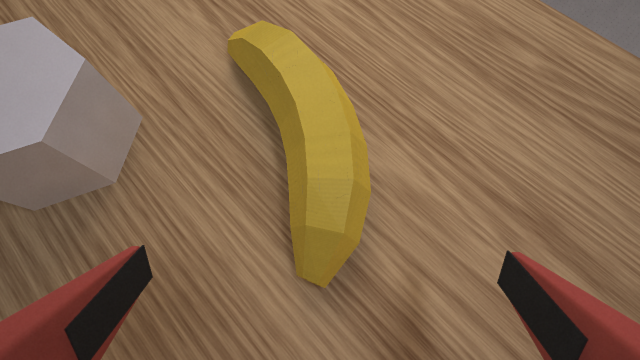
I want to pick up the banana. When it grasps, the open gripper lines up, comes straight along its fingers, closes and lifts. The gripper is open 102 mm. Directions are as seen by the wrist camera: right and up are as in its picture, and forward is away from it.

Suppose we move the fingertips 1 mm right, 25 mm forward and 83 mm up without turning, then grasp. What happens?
The fingers miss it, and close on air.
